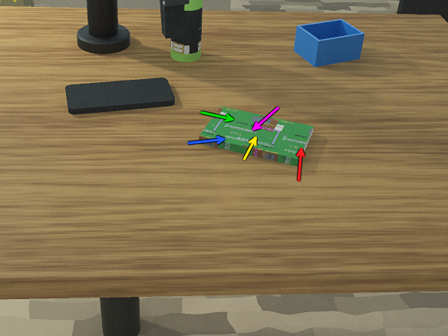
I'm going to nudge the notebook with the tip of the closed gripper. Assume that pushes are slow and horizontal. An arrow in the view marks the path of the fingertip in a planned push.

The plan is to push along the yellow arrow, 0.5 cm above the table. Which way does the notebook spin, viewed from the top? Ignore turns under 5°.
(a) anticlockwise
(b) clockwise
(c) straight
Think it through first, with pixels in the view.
The push goes from [244, 159] to [255, 138].
In the view, it goes mostly up.
The center of mass is at [257, 134].
The push's line passes through the center of mass.
Pushing up, through the center of mass, slides it with almost no turn.
Answer: c
